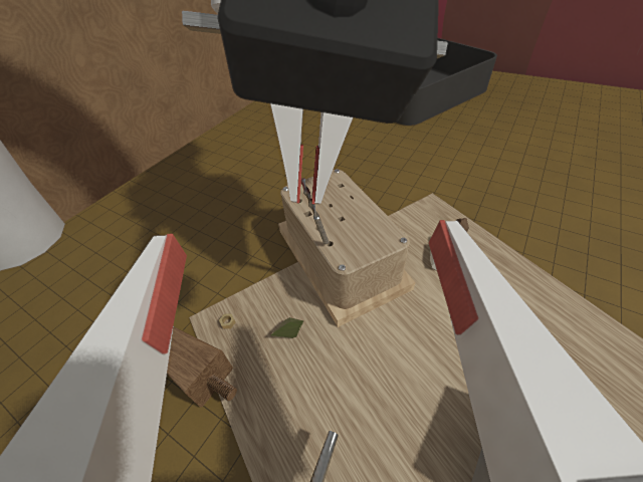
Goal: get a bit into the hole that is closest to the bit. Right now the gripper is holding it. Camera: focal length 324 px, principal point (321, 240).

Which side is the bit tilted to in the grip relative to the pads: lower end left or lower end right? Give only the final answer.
right
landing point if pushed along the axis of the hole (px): (326, 245)
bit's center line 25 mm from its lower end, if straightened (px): (324, 214)
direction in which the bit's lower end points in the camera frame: [0.27, 0.67, 0.69]
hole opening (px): (329, 243)
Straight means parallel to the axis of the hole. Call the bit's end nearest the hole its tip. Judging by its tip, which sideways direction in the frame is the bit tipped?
Right
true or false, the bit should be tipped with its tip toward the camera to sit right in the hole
false
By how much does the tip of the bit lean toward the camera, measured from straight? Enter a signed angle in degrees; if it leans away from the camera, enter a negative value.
2°
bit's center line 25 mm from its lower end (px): (315, 215)
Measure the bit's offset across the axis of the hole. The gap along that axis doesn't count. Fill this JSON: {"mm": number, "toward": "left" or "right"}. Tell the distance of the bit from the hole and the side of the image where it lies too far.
{"mm": 2, "toward": "left"}
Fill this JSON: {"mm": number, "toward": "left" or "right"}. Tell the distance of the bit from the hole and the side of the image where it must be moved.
{"mm": 2, "toward": "right"}
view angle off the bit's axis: 46 deg
